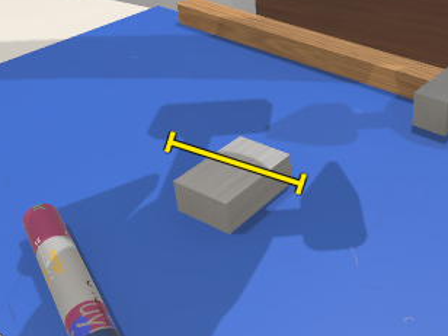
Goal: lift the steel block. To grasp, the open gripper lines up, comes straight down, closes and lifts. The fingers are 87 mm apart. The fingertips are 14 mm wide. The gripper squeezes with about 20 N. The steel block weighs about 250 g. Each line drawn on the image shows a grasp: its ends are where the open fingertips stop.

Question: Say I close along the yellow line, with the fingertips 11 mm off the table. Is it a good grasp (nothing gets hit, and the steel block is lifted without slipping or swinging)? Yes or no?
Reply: Yes
